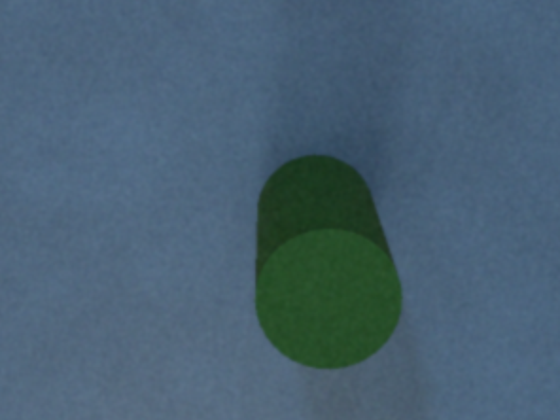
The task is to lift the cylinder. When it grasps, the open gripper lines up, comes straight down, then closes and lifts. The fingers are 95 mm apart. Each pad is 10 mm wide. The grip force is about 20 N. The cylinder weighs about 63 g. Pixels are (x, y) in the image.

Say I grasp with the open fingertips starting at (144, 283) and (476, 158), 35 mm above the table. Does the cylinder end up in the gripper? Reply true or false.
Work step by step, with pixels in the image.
Way in: clear.
The fingers overlap it by 39 mm from their tips.
Width at the pads: 34 mm
Once gripped, the pads press on it head-on.
Weight: about 63 g
Center of mass: (321, 250), 8 mm horizontally from the middle of where it's gripped
The pads can hold that.
Answer: true
